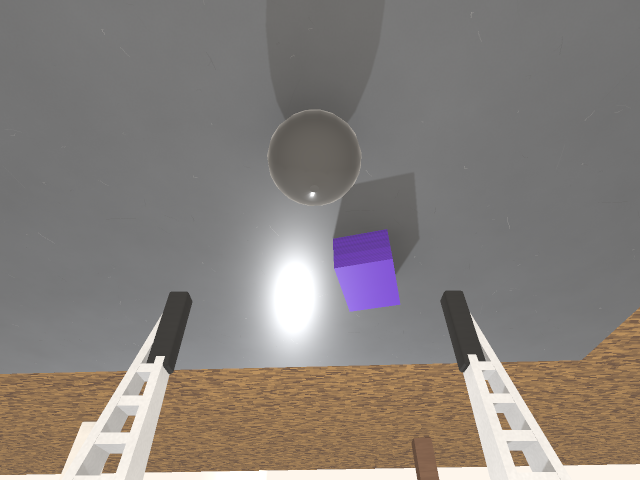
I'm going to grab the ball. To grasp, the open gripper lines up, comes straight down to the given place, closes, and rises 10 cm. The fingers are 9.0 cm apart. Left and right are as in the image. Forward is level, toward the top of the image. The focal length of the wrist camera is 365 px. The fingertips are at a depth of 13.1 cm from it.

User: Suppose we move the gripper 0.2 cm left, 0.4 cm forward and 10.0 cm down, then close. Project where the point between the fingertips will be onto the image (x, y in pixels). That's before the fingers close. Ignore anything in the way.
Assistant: [312, 135]

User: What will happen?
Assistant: It's held firmly, and lifts cleanly.

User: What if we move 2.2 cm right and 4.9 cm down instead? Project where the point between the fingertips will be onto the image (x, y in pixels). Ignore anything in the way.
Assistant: [366, 205]

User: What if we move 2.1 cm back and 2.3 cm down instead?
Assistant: [317, 279]

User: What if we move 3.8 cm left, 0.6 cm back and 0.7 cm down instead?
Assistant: [216, 289]

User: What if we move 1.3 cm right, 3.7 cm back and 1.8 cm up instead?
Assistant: [349, 387]
